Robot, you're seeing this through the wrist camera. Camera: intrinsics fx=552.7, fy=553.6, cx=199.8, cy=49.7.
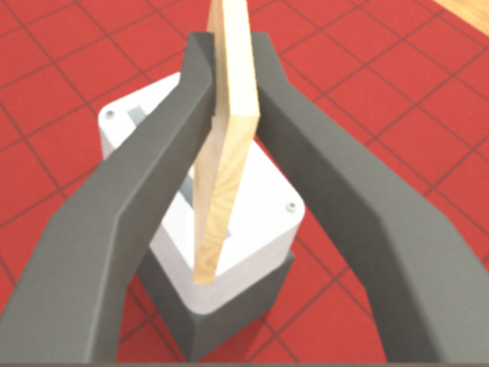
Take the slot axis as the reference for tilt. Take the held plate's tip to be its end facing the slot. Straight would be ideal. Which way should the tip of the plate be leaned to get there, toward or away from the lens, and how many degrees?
Away from the lens, 5.6°
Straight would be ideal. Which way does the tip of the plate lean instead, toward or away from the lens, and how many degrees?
Toward the lens, 5.6°
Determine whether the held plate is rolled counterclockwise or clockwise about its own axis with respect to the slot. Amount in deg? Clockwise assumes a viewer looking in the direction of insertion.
Clockwise, 33.3°
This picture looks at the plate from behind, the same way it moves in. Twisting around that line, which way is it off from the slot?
Clockwise.
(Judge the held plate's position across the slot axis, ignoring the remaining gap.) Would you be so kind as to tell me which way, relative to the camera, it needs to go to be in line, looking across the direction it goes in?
Away from the camera
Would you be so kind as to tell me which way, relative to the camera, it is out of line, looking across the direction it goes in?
Toward the camera
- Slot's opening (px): (174, 167)
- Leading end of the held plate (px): (201, 191)
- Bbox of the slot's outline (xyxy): [124, 103, 233, 245]
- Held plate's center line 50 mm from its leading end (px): (222, 88)
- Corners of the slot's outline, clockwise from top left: (124, 110), (139, 103), (233, 234), (216, 245)
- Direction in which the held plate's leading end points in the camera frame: [-0.11, 0.74, 0.66]
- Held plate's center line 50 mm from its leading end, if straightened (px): (212, 101)
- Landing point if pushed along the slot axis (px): (200, 205)
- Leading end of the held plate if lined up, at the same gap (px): (175, 152)
